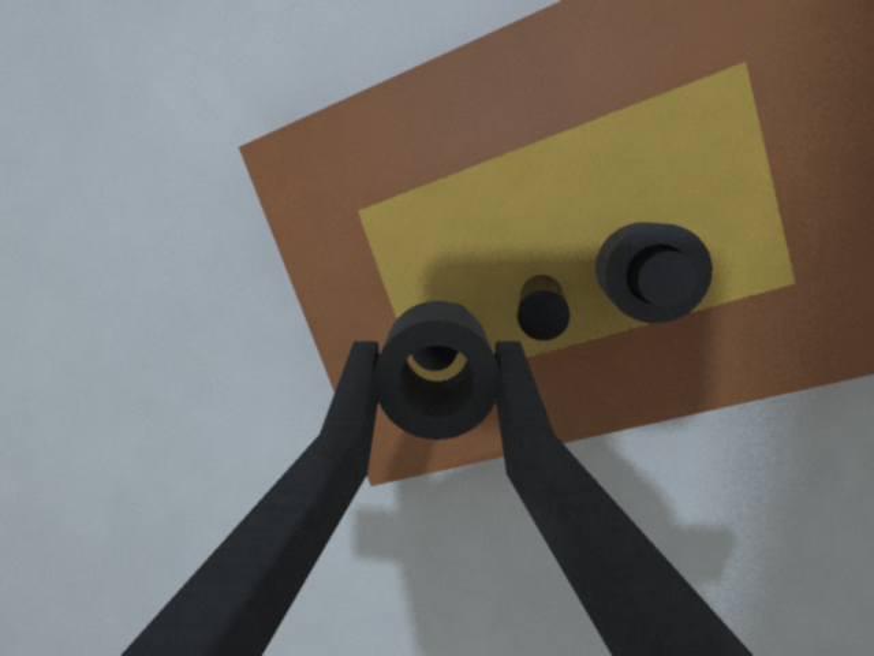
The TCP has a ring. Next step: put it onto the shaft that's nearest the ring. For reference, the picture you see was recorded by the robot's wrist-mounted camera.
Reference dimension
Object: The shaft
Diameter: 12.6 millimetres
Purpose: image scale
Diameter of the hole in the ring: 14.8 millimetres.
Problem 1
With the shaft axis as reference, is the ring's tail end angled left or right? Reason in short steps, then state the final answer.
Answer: Leading end at (436, 351)
20 mm back along its center line: (436, 379)
If it were straight, that would be at (417, 378)
The difference has a component of 18.9 px right
At about 4.94 px/mm, that's 18.9 / 4.94 = 3.8 mm
Its tail end leans asin(3.8 / 20) = 11° that way, so its leading end points left
Answer: Right
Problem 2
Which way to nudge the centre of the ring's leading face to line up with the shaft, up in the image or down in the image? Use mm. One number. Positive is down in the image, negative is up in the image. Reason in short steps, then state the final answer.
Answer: Leading end at (436, 351), shaft at (433, 348)
Gap along the axis ≈ 8.5 mm
Pushed straight on, it lands at (443, 342)
Its miss has a component of 6.3 px up in the image
Scale that way ≈ 3.78 px/mm
Offset = 6.3 / 3.78 = 1.7 mm
Answer: 1.7
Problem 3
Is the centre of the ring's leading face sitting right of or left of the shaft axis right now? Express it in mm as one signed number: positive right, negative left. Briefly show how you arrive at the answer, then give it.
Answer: Leading end at (436, 351), shaft at (433, 348)
Gap along the axis ≈ 8.5 mm
Pushed straight on, it lands at (443, 342)
Its miss has a component of 10.1 px right
Scale that way ≈ 3.85 px/mm
Offset = 10.1 / 3.85 = 2.6 mm
Answer: 2.6
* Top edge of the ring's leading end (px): (436, 300)
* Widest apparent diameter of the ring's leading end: 103 px
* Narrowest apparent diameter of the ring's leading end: 99 px
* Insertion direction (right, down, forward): [0.19, -0.22, 0.96]
